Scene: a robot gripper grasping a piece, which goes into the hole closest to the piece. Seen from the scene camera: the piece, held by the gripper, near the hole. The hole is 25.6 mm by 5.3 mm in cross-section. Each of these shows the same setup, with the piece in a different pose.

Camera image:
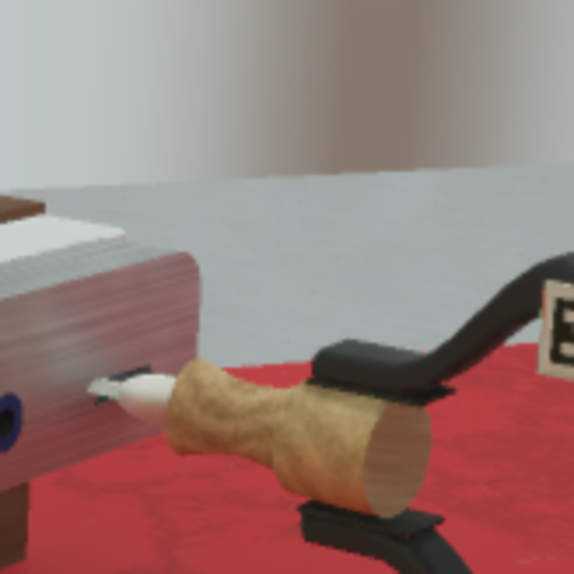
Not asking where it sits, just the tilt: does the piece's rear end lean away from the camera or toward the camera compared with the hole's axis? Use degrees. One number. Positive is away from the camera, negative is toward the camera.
0
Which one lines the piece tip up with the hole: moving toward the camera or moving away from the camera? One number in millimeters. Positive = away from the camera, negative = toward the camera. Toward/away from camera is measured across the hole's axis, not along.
6.2
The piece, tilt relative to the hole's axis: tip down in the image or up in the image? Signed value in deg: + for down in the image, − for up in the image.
-1
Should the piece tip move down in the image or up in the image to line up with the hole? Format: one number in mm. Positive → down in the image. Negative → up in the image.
-1.6
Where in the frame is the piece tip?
(111, 387)
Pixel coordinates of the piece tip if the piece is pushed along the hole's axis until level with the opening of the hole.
(111, 387)
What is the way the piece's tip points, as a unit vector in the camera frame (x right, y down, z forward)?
[-0.77, -0.15, 0.62]

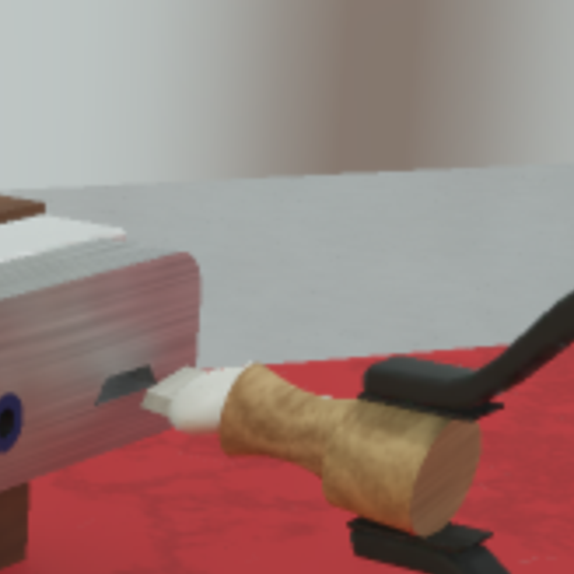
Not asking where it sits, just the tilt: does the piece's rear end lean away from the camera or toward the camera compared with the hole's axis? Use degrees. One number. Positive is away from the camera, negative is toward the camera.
1
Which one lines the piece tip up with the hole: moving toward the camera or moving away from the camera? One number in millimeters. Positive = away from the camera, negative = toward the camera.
-10.0
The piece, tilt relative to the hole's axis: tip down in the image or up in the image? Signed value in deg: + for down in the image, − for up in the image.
-5
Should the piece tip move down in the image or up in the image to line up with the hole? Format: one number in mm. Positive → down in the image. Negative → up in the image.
1.6
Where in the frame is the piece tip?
(166, 384)
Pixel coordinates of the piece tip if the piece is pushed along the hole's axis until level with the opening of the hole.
(151, 381)
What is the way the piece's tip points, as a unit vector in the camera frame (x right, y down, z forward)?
[-0.76, -0.23, 0.61]

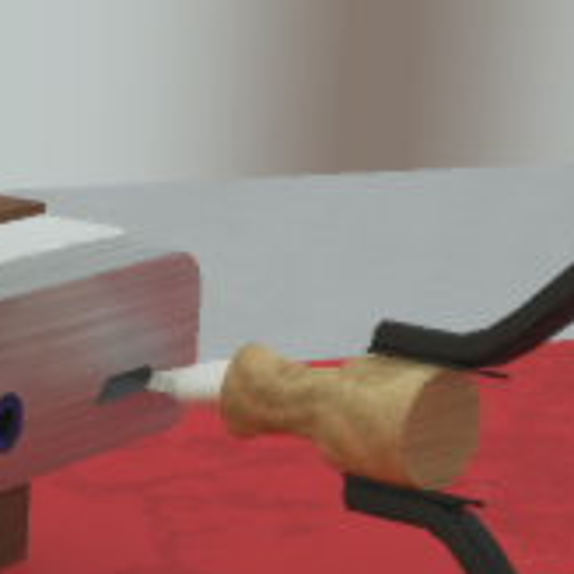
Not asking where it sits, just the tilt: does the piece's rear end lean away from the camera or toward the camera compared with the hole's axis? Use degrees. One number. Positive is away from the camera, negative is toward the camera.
-6
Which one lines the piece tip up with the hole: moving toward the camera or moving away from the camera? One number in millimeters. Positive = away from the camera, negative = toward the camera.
-14.8
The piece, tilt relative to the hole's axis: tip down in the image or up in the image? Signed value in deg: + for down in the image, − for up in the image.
0
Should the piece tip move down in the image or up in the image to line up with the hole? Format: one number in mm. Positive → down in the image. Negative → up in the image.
3.6
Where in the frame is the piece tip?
(173, 375)
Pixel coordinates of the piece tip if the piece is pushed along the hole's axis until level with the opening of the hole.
(164, 373)
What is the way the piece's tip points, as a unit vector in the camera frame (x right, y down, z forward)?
[-0.71, -0.11, 0.70]

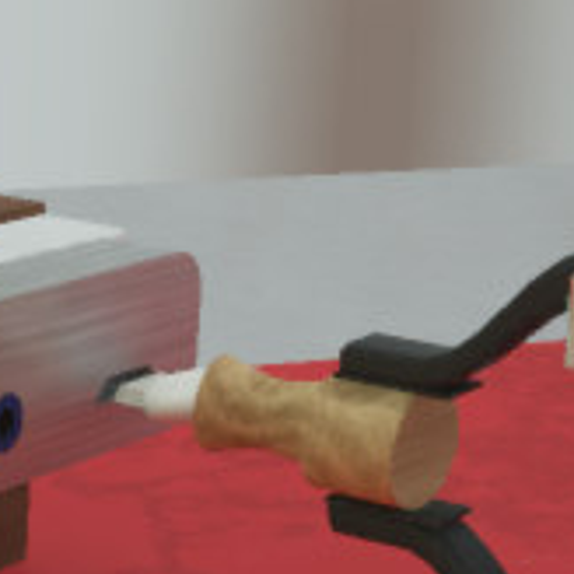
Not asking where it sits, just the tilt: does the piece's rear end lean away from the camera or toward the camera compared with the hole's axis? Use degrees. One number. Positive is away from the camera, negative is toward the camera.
0
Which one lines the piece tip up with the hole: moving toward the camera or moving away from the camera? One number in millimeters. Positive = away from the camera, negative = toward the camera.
0.0
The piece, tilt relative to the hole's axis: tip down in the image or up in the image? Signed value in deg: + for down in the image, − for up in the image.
0
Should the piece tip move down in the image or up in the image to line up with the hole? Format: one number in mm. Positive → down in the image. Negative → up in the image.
0.0
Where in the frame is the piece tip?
(138, 385)
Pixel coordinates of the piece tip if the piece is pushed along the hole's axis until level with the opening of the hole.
(127, 383)
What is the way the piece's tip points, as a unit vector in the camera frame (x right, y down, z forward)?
[-0.77, -0.13, 0.62]

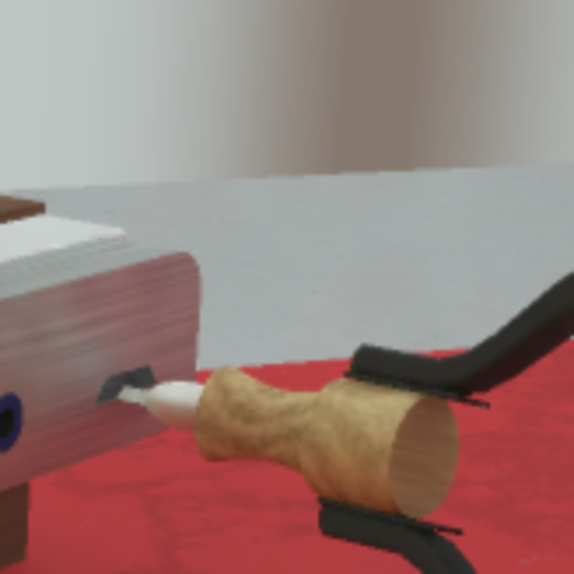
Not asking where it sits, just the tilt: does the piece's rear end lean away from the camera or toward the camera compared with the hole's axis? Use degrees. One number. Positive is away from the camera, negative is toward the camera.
-1
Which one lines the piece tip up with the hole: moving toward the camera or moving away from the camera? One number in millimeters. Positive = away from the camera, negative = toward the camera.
-2.0
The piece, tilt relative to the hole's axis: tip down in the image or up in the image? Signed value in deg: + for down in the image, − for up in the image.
0
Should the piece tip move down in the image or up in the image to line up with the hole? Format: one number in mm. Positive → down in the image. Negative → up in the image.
-2.2
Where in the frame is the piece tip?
(141, 397)
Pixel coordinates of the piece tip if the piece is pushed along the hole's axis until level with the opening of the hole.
(129, 394)
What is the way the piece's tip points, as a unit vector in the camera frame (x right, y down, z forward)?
[-0.75, -0.12, 0.64]
